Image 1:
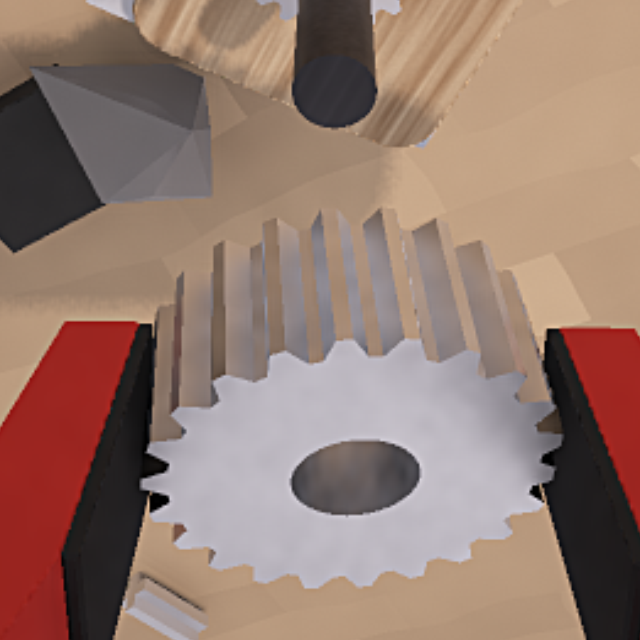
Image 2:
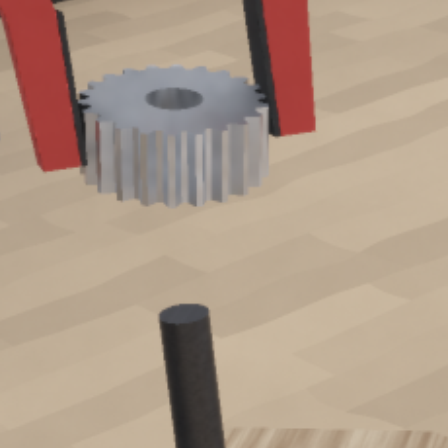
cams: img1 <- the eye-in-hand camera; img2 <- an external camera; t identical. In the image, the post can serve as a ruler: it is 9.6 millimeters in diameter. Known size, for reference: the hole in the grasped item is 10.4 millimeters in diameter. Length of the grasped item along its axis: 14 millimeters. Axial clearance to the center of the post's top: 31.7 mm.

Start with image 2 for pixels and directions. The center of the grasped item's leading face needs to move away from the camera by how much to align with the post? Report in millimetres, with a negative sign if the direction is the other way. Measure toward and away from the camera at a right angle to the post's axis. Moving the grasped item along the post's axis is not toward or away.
7.6
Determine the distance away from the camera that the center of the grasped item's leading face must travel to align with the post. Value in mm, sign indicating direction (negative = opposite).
7.6
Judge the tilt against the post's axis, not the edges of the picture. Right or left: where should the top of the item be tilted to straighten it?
left
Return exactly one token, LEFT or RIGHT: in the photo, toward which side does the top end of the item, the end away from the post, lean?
RIGHT
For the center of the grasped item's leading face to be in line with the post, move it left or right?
Left
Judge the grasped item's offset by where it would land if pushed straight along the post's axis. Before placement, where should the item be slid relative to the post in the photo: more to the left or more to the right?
It should be slid more to the left.
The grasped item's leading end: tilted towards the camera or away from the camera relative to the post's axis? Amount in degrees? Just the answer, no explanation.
5° away
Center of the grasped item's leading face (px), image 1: [340, 345]
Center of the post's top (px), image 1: [334, 92]
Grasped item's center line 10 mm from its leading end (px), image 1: [351, 440]
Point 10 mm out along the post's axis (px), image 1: [334, 141]
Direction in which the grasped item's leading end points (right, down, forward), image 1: [-0.08, -0.61, 0.79]
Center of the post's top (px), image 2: [183, 313]
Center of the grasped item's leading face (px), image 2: [174, 168]
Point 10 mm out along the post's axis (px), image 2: [177, 265]
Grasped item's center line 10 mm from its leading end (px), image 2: [174, 117]
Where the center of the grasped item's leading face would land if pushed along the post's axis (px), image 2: [194, 328]
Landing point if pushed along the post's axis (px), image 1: [339, 149]
